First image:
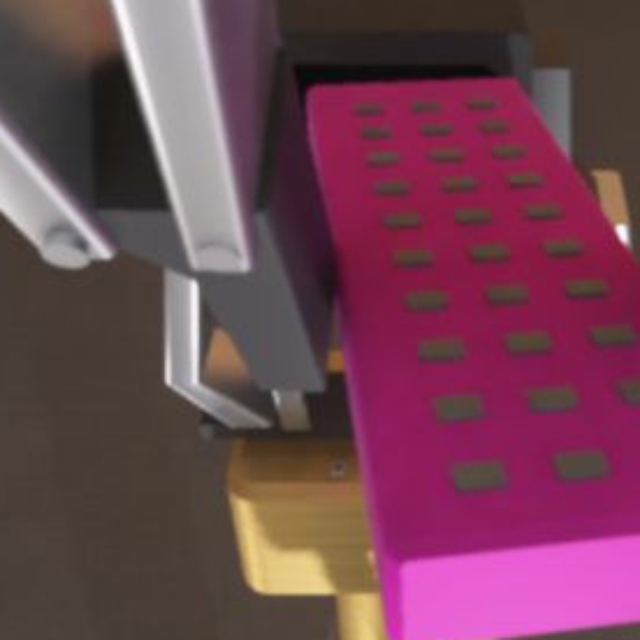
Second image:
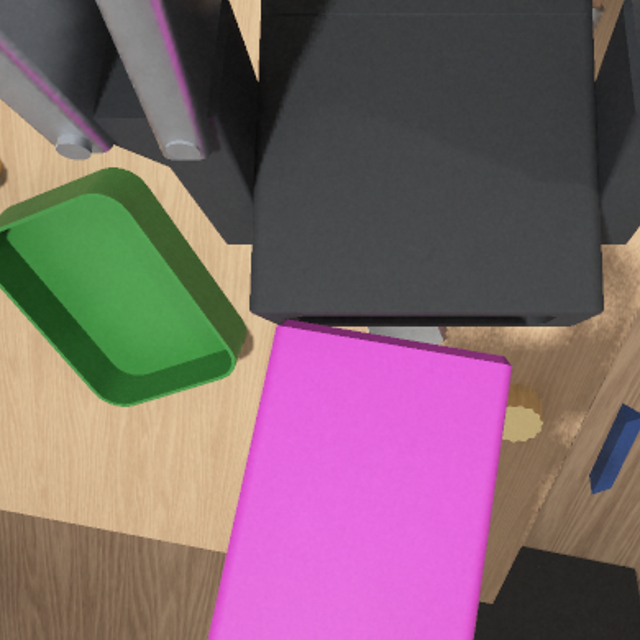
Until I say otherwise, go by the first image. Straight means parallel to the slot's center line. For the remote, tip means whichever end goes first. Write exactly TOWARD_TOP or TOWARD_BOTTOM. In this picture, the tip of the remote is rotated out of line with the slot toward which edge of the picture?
TOWARD_TOP
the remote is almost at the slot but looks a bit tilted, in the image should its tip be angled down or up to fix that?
its tip should be angled down.
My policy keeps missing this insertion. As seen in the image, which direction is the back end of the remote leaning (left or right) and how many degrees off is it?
Right, 10 degrees
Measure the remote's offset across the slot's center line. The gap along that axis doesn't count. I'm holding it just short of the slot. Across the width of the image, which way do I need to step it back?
To the left.
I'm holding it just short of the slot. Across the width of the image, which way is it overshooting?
To the right.
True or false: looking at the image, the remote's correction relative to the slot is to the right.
False
